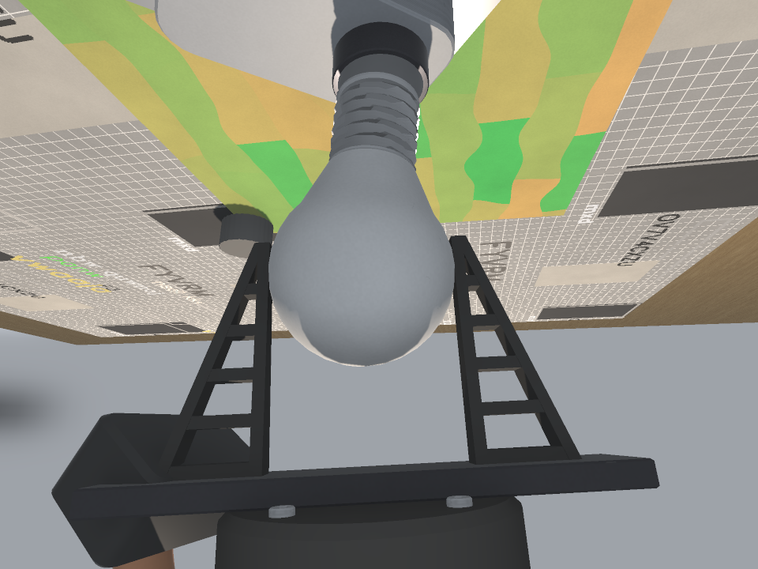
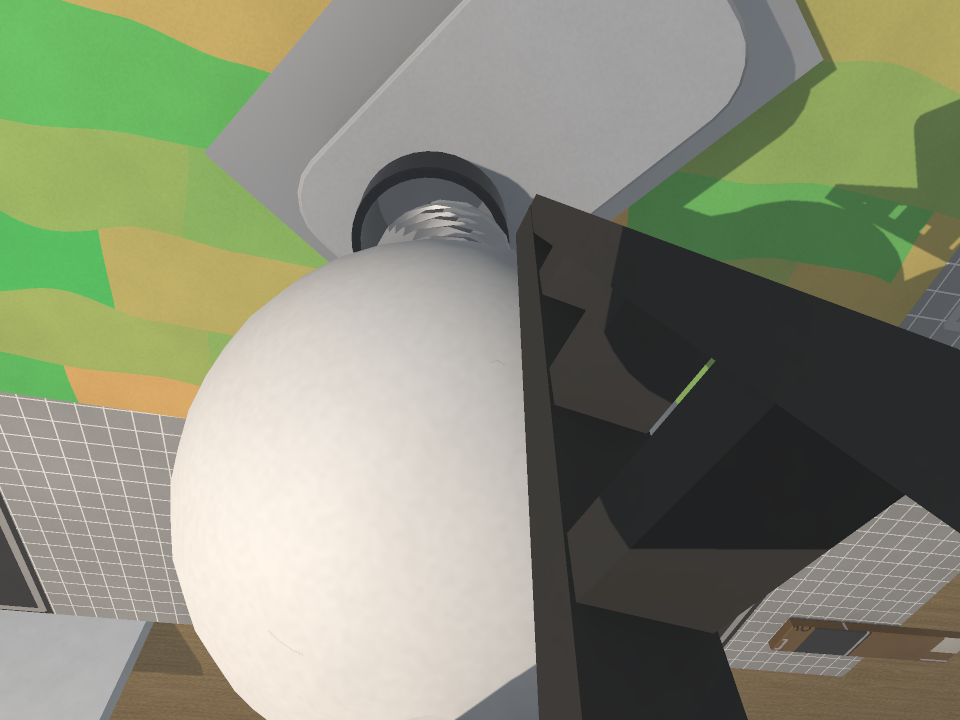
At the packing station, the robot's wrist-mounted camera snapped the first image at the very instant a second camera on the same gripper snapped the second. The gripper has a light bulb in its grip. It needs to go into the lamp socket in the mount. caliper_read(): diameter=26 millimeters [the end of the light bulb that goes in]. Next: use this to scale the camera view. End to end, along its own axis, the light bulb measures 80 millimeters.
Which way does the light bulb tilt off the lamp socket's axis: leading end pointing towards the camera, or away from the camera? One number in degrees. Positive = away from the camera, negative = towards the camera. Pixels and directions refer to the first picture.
0

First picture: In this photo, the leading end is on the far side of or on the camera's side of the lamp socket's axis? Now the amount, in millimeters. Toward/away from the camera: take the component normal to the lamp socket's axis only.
Camera's side, 3 mm

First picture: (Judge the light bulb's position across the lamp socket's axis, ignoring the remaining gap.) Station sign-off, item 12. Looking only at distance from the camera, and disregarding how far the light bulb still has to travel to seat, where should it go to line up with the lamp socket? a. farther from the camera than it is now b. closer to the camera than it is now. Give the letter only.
a

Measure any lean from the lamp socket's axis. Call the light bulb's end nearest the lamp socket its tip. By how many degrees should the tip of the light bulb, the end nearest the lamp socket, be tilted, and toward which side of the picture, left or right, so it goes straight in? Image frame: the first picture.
4° to the left

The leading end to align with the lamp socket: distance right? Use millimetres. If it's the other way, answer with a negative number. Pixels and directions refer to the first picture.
+1

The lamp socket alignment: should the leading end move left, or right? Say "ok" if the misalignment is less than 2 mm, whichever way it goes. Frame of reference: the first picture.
ok

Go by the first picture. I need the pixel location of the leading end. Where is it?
(378, 100)

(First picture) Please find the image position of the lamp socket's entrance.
(380, 87)

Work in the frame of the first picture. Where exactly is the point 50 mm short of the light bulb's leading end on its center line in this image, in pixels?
(364, 252)

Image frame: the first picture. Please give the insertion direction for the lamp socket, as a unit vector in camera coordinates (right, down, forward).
[0.01, -0.95, 0.31]

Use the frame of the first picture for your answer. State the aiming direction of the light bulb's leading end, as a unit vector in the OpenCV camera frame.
[0.08, -0.95, 0.31]

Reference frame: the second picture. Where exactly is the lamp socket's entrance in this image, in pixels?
(430, 246)

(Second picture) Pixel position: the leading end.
(445, 267)

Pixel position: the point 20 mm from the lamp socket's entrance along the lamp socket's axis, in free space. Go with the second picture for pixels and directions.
(424, 298)

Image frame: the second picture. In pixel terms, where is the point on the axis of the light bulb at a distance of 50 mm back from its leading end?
(441, 444)

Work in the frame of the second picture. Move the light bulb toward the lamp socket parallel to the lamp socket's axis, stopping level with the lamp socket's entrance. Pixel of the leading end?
(446, 249)

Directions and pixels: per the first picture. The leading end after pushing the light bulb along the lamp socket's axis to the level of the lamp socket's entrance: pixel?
(378, 80)
